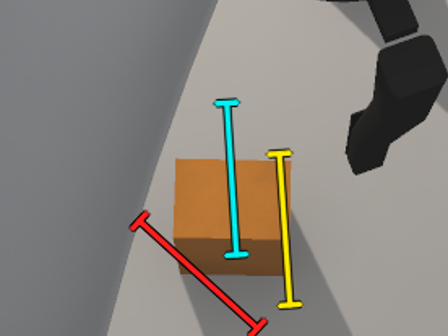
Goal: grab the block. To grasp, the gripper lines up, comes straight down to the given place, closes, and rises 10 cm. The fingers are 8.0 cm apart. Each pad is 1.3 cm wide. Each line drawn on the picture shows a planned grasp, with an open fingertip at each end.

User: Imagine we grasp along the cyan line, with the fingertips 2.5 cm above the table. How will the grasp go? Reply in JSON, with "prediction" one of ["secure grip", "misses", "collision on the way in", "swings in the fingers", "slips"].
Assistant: {"prediction": "collision on the way in"}
